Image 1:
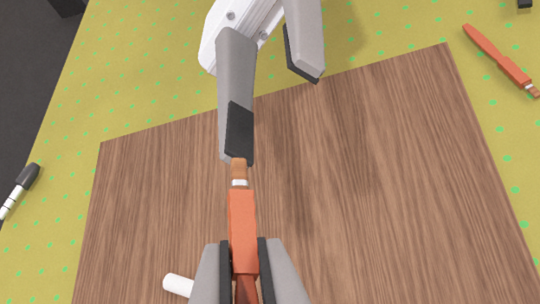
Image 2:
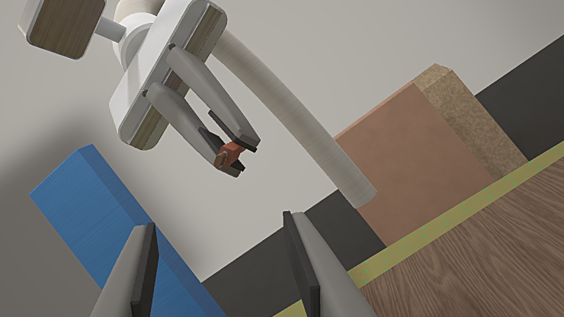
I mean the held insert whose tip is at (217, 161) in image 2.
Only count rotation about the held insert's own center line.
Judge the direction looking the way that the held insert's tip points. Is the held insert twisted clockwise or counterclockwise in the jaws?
Clockwise
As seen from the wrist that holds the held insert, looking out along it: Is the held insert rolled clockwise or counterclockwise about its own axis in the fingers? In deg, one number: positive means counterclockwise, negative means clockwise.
-11
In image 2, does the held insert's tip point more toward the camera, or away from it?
Toward
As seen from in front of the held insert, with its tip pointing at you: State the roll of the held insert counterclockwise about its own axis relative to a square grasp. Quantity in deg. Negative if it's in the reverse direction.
+11
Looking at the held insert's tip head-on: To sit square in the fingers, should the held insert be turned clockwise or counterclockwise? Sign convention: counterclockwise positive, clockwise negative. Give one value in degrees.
-11
